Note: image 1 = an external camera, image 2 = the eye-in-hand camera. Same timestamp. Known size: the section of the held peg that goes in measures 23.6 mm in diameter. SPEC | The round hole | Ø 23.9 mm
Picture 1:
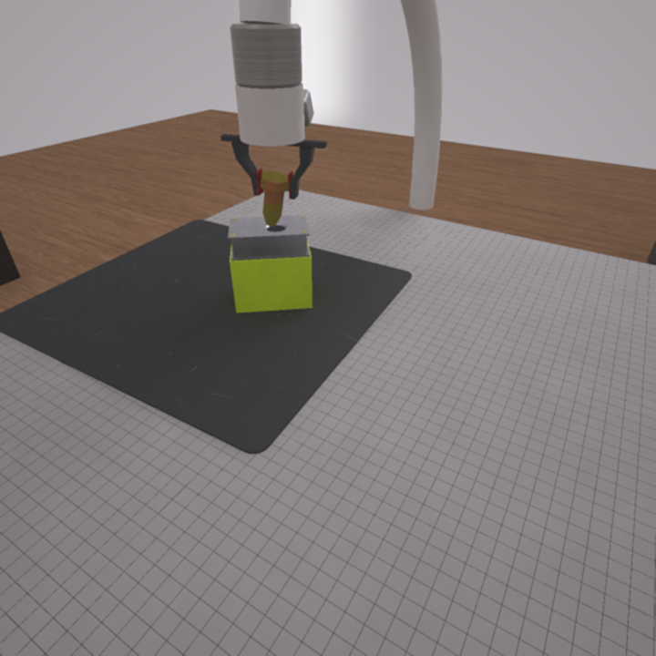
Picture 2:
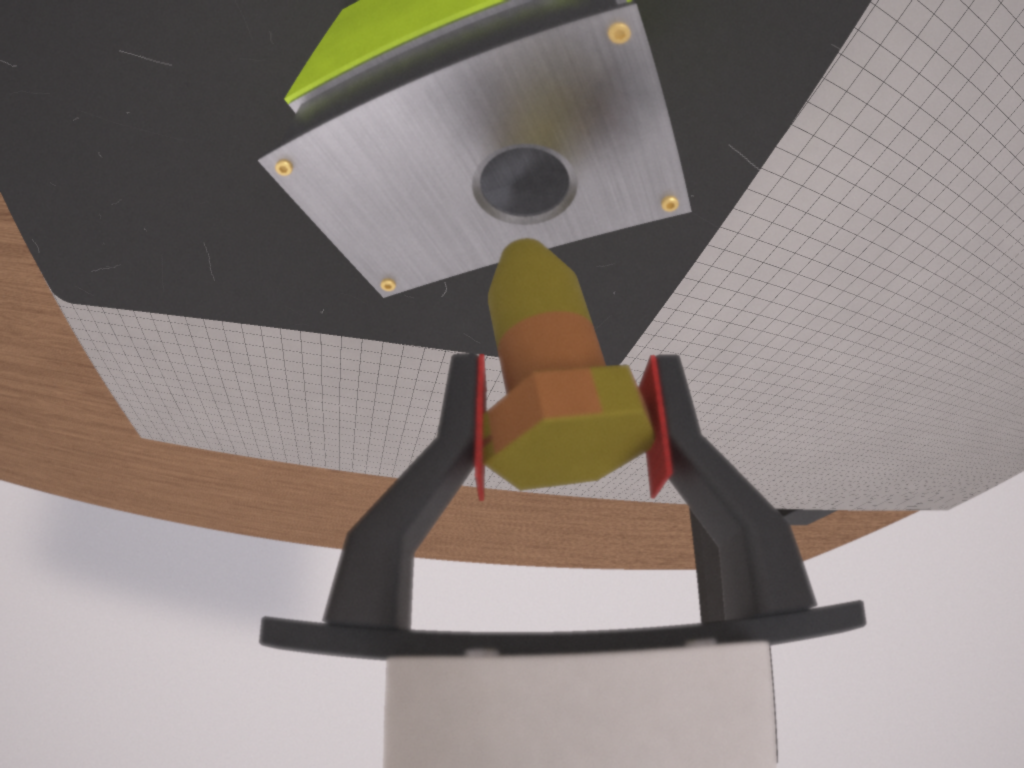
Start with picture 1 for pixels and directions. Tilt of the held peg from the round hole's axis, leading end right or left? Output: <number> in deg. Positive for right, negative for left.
-10
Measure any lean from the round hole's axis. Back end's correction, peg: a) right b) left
b
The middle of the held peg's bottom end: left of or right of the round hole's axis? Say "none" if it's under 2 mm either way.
Left
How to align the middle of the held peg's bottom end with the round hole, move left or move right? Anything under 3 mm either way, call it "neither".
Right
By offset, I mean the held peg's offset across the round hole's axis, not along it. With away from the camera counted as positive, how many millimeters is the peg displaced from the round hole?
-14 mm
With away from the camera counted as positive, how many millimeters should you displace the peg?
14 mm
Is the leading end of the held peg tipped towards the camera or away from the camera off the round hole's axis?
Away
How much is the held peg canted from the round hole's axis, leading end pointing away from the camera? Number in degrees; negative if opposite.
3
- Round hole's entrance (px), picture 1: (276, 227)
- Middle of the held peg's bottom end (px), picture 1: (271, 224)
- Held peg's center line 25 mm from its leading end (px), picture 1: (273, 205)
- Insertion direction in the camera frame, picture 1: [0.00, 0.82, 0.58]
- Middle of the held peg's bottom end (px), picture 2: (523, 254)
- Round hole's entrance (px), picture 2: (524, 186)
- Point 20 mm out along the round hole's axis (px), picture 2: (526, 238)
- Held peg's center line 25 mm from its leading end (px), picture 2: (542, 326)
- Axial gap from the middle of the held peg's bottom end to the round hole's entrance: 11 mm
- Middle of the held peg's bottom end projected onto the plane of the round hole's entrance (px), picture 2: (522, 228)
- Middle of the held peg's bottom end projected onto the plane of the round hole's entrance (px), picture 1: (271, 232)
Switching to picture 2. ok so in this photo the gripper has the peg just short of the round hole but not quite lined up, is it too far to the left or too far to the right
too far to the left
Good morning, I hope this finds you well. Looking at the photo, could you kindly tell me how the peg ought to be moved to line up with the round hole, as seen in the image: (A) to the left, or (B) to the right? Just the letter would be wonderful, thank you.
B
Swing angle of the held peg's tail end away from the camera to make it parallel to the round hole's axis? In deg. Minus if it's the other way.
0
